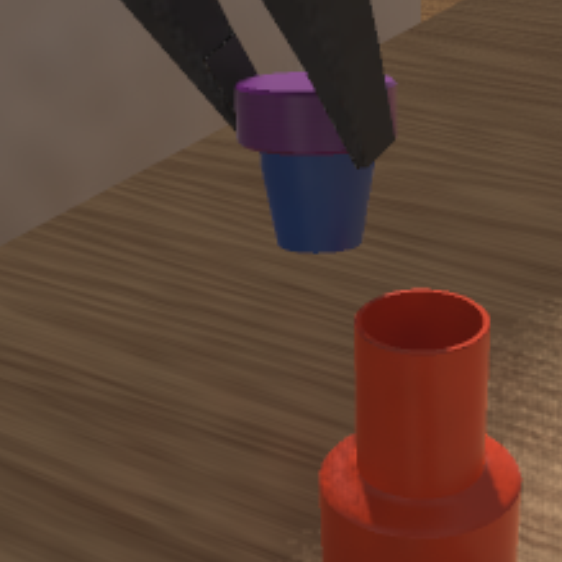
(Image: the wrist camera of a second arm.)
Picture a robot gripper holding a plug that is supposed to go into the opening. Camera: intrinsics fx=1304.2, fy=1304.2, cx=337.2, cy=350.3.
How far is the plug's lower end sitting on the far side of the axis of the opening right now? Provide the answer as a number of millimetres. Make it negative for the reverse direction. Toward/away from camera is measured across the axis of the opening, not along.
30.1
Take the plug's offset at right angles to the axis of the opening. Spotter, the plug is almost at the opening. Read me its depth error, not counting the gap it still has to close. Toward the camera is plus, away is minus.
-30.1 mm
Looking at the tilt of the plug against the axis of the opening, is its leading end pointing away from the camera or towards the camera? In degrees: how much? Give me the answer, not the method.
Towards, 11 deg
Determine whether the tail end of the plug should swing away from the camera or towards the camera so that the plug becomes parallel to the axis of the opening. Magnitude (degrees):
Towards, 11 deg
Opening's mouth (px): (422, 319)
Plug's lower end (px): (319, 242)
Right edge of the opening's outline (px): (483, 319)
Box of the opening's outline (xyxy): [360, 291, 483, 350]
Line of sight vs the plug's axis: 76 deg
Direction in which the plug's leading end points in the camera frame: [0.02, 0.95, 0.33]
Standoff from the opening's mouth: 6.9 mm
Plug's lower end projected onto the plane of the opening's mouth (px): (320, 266)
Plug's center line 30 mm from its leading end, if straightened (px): (316, 134)
